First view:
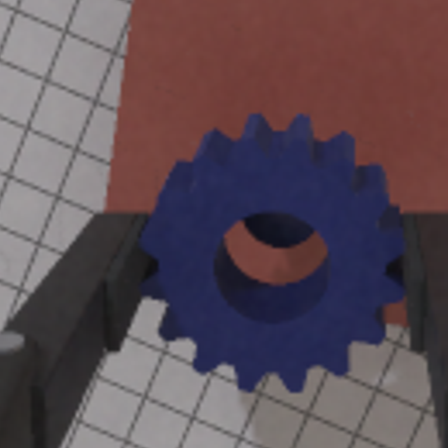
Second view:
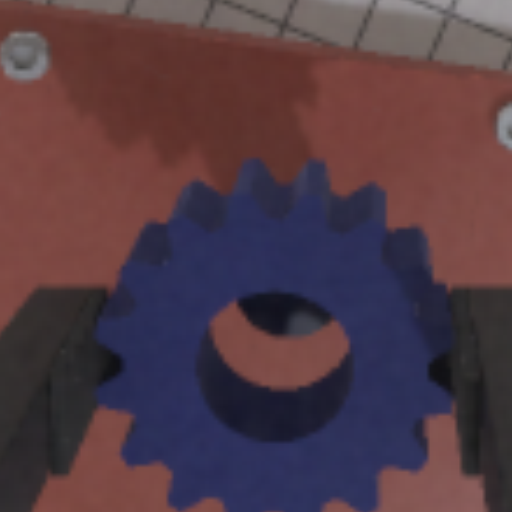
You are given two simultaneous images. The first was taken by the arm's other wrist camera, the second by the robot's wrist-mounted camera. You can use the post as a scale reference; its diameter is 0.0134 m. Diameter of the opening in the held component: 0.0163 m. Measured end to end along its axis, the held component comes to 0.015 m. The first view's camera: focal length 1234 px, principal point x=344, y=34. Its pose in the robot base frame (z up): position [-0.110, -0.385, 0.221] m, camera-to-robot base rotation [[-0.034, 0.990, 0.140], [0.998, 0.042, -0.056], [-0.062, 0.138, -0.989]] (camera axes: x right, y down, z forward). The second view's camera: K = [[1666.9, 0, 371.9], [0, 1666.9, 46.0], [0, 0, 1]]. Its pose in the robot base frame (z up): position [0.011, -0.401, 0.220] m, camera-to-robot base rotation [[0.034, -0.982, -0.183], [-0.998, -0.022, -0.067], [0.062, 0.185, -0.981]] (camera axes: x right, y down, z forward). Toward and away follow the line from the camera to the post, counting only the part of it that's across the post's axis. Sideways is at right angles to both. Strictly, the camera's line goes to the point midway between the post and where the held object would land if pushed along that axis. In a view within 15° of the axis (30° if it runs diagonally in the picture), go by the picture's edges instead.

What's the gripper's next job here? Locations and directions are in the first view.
Swing the held component's tail end 3.8 degrees left, pivoting on its leading end. Shift the held component 1.0 mm left. Then guide it straight on.
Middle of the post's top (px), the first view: x=280, y=208
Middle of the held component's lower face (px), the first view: x=278, y=232
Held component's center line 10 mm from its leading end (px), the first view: x=274, y=255
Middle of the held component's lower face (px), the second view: x=282, y=319
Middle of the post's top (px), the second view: x=290, y=285
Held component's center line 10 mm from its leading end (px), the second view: x=277, y=350
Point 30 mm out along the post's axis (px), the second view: x=294, y=381
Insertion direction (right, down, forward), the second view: [-0.06, -0.19, 0.98]
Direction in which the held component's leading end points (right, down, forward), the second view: [0.00, -0.16, 0.99]
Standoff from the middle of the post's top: 12.4 mm
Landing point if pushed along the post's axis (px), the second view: x=281, y=283
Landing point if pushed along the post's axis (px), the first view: x=287, y=209
